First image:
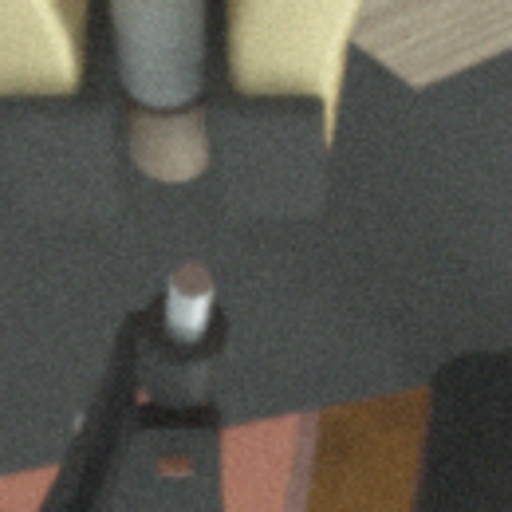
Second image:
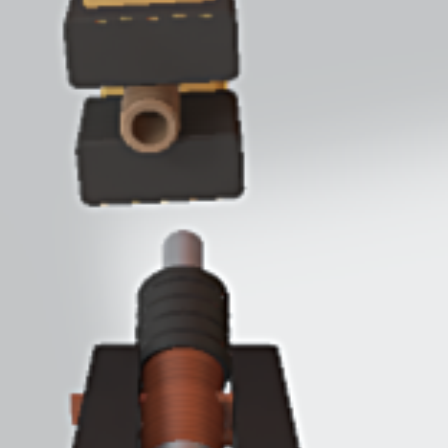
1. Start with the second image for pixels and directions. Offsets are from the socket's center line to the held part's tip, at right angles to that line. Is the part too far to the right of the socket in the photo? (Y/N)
Y
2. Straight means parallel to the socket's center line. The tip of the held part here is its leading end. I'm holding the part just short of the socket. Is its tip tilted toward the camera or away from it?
Toward the camera.
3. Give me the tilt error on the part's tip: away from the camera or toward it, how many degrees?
Toward the camera, 8°
